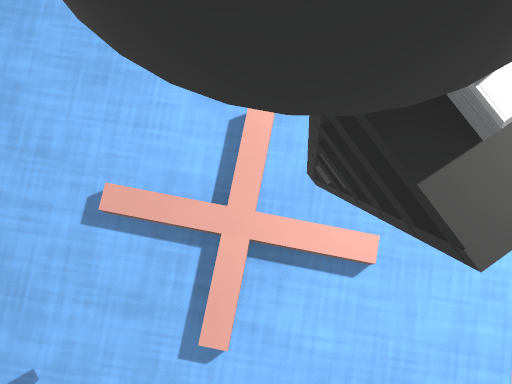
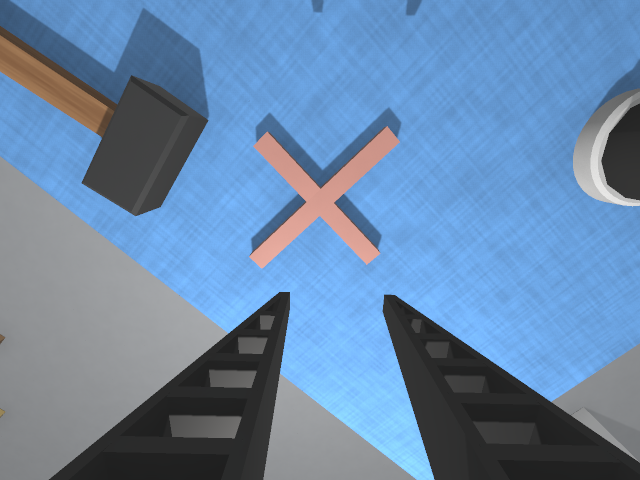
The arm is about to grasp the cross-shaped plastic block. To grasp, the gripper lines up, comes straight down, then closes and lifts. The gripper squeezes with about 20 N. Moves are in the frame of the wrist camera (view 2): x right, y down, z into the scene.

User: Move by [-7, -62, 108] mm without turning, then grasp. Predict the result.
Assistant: It's held firmly, and lifts cleanly.
